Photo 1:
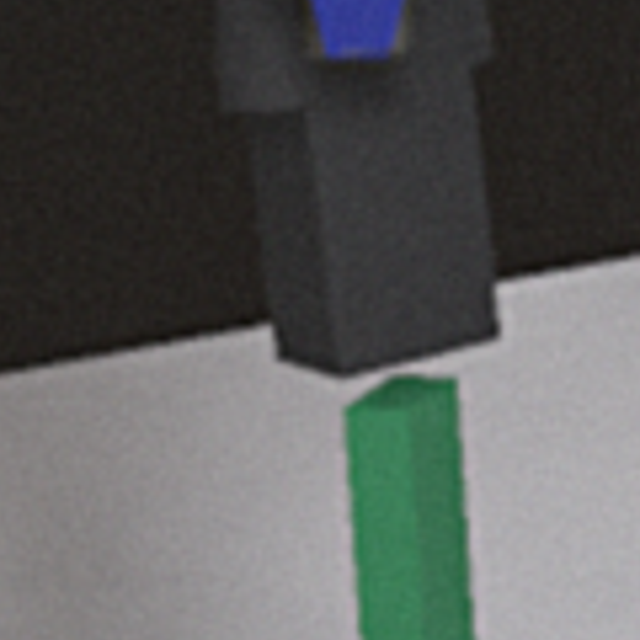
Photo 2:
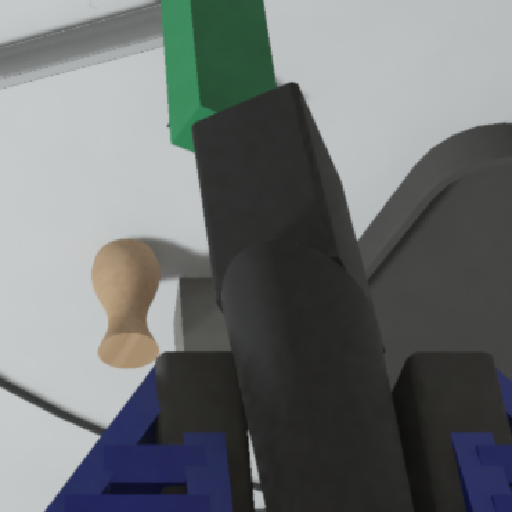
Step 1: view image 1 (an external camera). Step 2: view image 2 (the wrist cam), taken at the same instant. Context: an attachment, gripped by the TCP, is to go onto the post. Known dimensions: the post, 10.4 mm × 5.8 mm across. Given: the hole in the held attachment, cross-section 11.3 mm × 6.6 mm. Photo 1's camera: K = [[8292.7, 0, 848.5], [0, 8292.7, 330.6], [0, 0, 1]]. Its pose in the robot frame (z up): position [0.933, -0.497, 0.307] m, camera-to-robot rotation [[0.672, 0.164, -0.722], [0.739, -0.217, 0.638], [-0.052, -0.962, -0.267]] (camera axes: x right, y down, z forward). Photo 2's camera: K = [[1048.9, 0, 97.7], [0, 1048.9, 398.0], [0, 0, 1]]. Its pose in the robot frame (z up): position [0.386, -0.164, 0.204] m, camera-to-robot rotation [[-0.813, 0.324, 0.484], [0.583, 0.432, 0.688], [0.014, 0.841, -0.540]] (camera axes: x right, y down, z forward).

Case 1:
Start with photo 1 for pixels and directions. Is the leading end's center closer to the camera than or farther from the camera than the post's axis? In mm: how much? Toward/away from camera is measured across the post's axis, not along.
Farther, 4 mm
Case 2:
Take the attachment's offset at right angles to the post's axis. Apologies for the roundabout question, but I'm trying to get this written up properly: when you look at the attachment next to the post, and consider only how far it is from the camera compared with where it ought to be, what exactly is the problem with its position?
It's too far from the camera
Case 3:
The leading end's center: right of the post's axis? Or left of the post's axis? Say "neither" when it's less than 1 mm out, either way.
neither
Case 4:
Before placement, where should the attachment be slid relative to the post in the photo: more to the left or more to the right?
It should be slid more to the right.
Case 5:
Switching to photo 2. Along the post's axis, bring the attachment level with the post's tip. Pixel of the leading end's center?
[266, 137]
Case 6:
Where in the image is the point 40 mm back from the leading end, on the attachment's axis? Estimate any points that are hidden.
[337, 492]
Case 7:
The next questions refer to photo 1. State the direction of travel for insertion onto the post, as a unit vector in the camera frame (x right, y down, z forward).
[0.05, 0.96, 0.27]
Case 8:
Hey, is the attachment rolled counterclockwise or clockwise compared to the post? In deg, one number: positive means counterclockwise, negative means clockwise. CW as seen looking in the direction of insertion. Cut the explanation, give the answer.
-35
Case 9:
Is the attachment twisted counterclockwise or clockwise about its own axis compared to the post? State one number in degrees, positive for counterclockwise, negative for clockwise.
-35
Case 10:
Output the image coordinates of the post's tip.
[400, 392]
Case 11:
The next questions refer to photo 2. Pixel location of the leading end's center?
[268, 154]
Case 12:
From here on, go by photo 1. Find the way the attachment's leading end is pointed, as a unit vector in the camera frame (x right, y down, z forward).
[0.10, 0.97, 0.24]
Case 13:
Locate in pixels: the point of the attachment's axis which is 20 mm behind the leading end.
[361, 114]
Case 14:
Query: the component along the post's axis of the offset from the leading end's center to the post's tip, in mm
2 mm
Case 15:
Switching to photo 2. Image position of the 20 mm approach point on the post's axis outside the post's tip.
[245, 293]
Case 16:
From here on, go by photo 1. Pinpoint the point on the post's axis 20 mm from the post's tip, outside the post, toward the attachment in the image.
[384, 155]
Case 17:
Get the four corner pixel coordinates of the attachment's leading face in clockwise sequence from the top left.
[272, 362], [436, 320], [506, 340], [340, 382]
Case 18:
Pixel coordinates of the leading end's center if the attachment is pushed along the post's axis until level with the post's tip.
[391, 379]
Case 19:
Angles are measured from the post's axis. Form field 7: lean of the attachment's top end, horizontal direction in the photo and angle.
Left, 3°
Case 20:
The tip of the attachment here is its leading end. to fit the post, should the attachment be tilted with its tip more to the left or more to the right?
left
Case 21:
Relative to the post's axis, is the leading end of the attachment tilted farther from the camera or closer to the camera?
Closer
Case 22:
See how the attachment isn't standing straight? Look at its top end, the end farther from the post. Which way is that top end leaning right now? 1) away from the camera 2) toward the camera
1
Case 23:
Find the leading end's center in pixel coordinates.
[389, 351]
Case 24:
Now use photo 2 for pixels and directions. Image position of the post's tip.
[228, 142]
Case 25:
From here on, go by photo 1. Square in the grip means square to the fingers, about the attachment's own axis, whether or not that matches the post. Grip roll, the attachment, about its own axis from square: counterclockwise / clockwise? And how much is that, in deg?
Counterclockwise, 27°
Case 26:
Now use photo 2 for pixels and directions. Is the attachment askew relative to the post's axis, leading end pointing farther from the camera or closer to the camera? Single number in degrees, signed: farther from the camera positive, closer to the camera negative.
2
